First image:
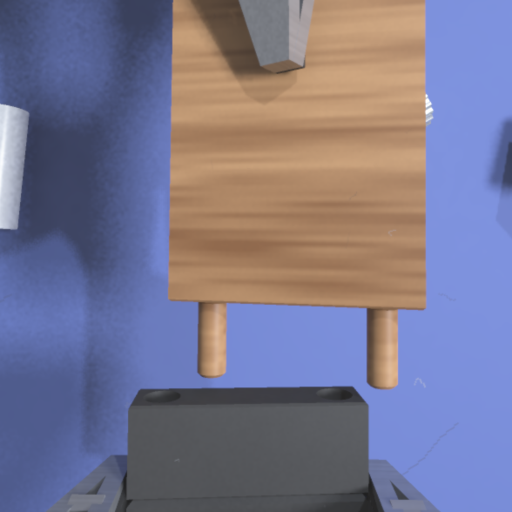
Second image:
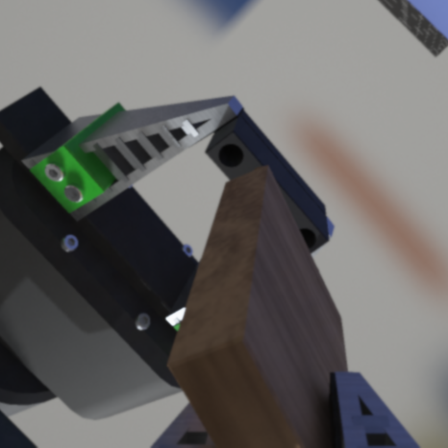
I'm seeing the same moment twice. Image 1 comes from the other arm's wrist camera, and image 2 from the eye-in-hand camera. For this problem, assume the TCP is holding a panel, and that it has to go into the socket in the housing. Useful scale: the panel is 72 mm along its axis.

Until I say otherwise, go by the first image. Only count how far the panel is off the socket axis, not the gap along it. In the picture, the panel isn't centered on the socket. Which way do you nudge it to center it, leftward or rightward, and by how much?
Leftward, 7.8 mm

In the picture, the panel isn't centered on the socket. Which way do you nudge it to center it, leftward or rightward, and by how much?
Leftward, 7.8 mm

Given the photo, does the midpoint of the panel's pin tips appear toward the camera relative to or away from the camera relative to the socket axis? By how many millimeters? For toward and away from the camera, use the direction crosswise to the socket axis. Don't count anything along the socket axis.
Away, 0.6 mm

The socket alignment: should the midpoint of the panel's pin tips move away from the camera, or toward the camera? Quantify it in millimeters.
Toward, 0.6 mm

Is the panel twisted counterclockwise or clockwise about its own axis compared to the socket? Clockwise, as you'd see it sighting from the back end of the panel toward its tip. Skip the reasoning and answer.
Clockwise

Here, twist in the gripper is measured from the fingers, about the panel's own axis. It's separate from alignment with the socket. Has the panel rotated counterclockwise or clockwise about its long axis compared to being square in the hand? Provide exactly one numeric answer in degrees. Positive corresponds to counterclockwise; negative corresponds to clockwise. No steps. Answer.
25
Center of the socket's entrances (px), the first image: (249, 395)
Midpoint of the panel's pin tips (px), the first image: (294, 380)
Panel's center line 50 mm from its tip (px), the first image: (296, 99)
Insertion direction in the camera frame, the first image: [-0.01, 1.00, -0.04]
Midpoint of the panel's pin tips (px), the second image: (286, 224)
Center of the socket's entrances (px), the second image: (268, 198)
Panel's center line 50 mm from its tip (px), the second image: (281, 359)
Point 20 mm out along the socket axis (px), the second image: (264, 235)
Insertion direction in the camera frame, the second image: [-0.02, -0.26, 0.96]
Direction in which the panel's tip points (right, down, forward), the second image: [-0.02, -0.26, 0.96]
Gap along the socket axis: 2.5 mm
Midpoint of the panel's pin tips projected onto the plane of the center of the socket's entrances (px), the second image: (286, 220)
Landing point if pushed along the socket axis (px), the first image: (294, 394)
